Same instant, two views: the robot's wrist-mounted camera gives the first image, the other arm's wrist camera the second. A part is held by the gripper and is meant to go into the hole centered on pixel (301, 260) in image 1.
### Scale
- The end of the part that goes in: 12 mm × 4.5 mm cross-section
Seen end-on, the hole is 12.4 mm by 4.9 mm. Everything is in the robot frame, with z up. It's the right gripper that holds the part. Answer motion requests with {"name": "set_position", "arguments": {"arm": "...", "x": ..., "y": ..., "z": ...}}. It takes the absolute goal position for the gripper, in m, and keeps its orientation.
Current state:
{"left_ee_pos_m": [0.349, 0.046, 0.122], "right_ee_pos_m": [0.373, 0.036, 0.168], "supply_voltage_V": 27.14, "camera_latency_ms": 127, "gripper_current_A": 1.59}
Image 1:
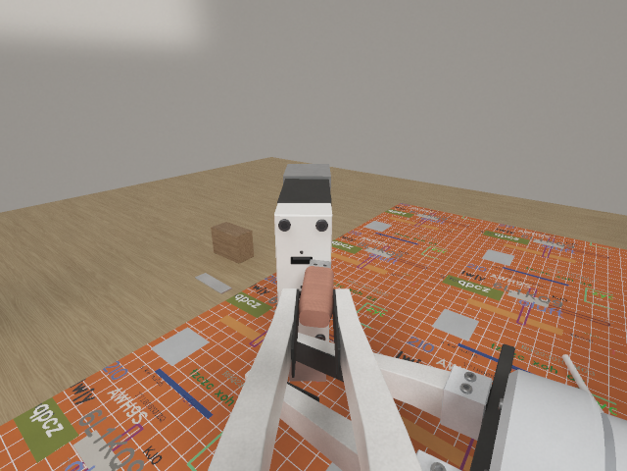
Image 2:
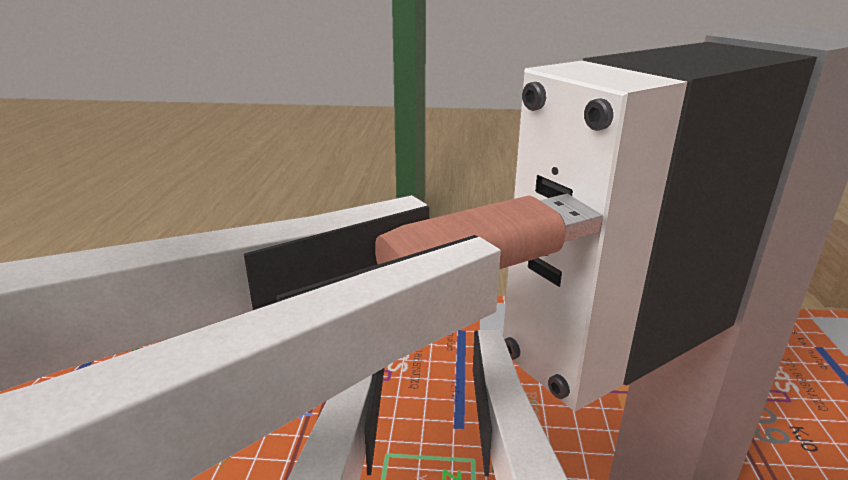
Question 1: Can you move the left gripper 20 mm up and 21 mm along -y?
{"name": "set_position", "arguments": {"arm": "left", "x": 0.349, "y": 0.025, "z": 0.142}}
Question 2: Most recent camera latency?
127 ms
